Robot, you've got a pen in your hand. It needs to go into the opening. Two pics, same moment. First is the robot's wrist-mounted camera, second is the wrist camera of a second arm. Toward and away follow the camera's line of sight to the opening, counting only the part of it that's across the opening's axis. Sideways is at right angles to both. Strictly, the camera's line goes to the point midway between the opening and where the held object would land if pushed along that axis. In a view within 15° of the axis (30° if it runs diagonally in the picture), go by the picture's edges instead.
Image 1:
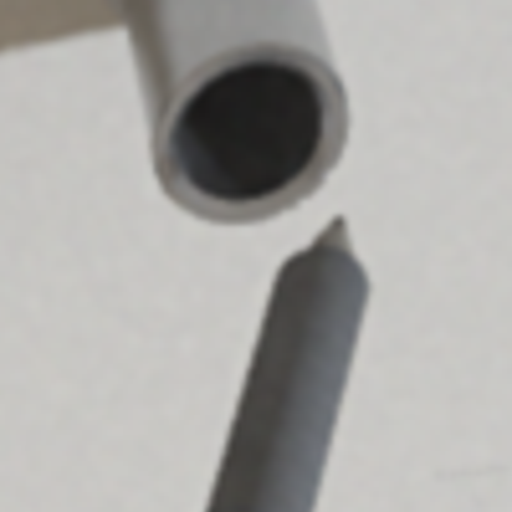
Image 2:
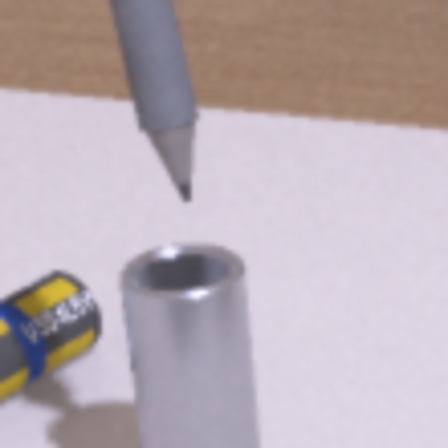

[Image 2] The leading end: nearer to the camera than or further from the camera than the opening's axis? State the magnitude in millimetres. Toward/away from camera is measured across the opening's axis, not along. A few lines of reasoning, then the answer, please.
Image 2: leading end at [187, 202], opening at [182, 268]
Image 1: leading end at [340, 218], opening at [250, 140]
Let g be the gap along the axis, d the offset away from image 2's camera, and s the offset to the right in image 2
s ≈ 1.6 mm
In image 2 it looks 8.2 mm out along the axis: 0.91 g + 0.41 d = 8.2
In image 1 it looks 8.2 mm out along the axis: 0.53 g - 0.55 d - 0.65 s = 8.2
Solving: g = 11.6 mm, d = -5.7 mm
Final answer: nearer, 5.7 mm
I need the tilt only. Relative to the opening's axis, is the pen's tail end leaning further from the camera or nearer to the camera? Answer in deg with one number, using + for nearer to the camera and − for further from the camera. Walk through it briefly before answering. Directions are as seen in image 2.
If it were straight, the pen would be seen about 68° from end-on
It's seen about 84° from end-on
Its tail end leans 84 - 68 = 16° further from the camera, so its leading end points nearer to the camera
Final answer: -16
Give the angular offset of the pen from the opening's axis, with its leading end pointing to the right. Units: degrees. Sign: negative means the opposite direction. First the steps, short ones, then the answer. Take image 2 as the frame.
Leading end at [187, 202]
20 mm back along its center line: [151, 44]
If it were straight, that would be at [171, 48]
The difference has a component of 19.9 px to the left
At about 8.22 px/mm, that's 19.9 / 8.22 = 2.4 mm
Its tail end leans asin(2.4 / 20) = 7° that way, so its leading end points to the right
Final answer: 7
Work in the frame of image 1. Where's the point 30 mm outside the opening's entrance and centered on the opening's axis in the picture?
[302, 349]
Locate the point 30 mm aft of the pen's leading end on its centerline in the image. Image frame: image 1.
[278, 444]
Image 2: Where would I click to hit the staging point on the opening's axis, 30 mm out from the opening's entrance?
[158, 48]
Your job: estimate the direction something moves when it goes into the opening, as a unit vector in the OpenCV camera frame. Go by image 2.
[0.06, 0.84, 0.53]
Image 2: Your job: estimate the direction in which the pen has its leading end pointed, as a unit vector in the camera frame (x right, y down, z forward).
[0.21, 0.94, 0.28]
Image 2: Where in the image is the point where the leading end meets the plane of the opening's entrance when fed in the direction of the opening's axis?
[196, 284]
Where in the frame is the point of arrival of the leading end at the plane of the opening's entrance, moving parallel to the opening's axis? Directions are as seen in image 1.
[318, 142]
